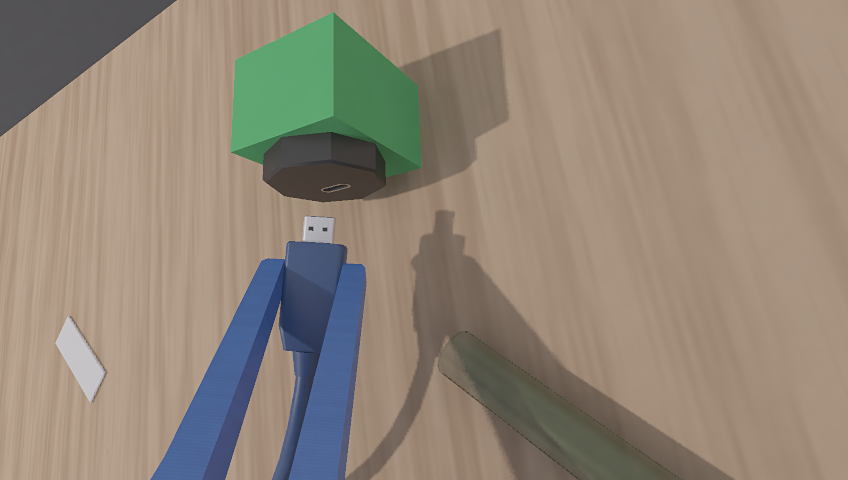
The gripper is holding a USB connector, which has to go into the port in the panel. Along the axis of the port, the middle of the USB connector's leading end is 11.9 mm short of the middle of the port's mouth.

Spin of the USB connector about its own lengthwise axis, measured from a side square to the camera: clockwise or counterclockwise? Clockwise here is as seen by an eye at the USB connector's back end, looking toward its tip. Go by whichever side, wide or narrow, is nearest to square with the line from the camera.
Counterclockwise

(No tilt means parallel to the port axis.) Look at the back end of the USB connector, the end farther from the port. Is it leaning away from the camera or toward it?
Away

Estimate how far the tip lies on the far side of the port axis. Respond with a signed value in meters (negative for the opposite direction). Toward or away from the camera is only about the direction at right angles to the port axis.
-0.0110

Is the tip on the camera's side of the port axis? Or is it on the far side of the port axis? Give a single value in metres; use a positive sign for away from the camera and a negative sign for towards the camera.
-0.0110

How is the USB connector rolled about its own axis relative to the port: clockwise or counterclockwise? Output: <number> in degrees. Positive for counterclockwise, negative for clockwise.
-29

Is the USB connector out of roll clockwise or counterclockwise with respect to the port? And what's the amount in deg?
Clockwise, 29°
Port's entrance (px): (335, 188)
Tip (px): (320, 217)
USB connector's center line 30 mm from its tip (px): (309, 334)
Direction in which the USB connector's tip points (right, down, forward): [0.07, -0.99, 0.11]
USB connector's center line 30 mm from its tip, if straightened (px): (319, 334)
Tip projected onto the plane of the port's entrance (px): (320, 174)
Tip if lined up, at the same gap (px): (335, 227)
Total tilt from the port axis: 10°
